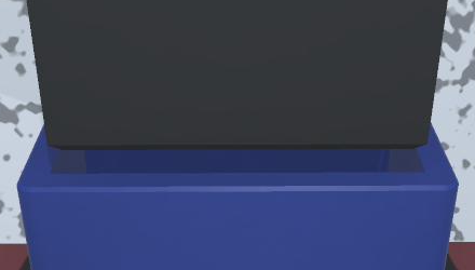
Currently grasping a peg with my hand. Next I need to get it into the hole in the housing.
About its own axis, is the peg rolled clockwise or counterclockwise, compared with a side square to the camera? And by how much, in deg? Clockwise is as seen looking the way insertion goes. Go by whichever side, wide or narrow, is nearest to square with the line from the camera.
0°
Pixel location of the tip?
(236, 116)
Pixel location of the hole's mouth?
(236, 132)
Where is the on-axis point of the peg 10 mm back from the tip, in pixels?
(236, 31)
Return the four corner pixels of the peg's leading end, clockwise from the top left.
(85, 88), (388, 87), (412, 149), (62, 150)
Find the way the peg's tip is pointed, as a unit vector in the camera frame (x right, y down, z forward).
[0.01, 0.84, 0.55]
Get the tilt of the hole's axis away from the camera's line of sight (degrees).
64°
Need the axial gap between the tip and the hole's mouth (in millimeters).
2.0 mm
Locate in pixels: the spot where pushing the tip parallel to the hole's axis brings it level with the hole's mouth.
(236, 132)
